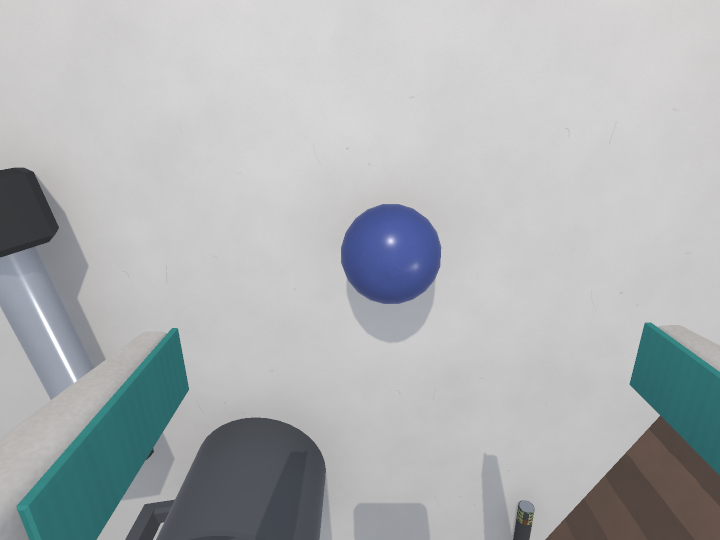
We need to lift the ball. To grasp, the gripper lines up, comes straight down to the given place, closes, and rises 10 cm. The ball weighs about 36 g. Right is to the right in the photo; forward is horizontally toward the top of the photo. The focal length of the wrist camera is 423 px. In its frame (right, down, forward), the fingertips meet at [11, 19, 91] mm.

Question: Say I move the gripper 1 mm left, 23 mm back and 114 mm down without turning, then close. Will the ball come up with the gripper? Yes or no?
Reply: Yes

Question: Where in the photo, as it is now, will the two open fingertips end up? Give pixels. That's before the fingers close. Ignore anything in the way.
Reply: [279, 272] and [478, 270]
